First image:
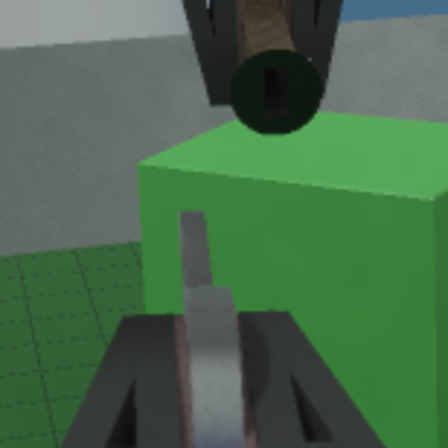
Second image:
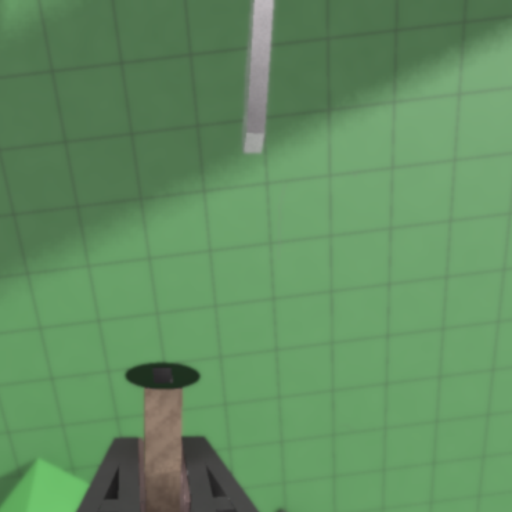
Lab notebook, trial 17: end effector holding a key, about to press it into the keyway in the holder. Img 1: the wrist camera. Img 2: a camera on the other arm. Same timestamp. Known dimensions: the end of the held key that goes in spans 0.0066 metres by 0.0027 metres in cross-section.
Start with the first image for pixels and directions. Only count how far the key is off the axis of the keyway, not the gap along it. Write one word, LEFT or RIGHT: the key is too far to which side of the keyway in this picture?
LEFT

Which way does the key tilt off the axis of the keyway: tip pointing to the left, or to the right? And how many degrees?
right, 0.2°
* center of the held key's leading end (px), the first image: (191, 226)
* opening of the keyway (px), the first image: (276, 92)
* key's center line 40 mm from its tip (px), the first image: (209, 430)
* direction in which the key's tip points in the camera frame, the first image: [-0.09, -0.30, 0.95]
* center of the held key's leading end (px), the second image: (251, 152)
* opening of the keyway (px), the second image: (162, 375)
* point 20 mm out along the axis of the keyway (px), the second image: (164, 257)
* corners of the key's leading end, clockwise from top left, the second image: (242, 151), (259, 152), (261, 153), (243, 152)
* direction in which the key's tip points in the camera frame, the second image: [-0.04, 0.95, 0.32]
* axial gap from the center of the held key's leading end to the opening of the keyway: 36 mm
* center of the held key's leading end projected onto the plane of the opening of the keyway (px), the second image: (240, 372)
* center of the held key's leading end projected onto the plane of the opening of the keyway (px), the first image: (178, 105)
